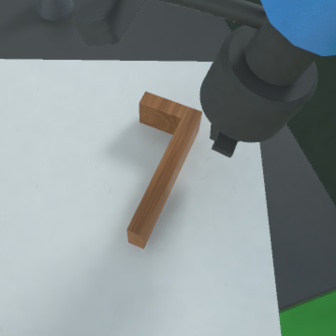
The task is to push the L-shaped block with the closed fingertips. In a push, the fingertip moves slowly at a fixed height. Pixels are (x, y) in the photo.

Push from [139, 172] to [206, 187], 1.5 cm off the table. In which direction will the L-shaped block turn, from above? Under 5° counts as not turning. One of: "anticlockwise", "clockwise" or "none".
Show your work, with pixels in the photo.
In the photo, it goes mostly right.
The center of mass is at [165, 159].
The push's line passes below the center of mass.
Pushing right, below the center of mass, turns it counterclockwise.
Answer: anticlockwise
